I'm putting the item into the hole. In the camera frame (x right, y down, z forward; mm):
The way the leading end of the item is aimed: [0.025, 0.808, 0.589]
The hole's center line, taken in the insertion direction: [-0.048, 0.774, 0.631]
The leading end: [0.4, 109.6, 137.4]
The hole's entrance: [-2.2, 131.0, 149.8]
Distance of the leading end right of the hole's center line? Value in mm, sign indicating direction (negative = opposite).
+1.4
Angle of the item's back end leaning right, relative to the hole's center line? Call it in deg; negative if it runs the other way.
-4
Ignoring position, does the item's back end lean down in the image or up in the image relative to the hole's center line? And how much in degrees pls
Up, 3 degrees
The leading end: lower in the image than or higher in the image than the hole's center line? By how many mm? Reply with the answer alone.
Higher, 3.9 mm
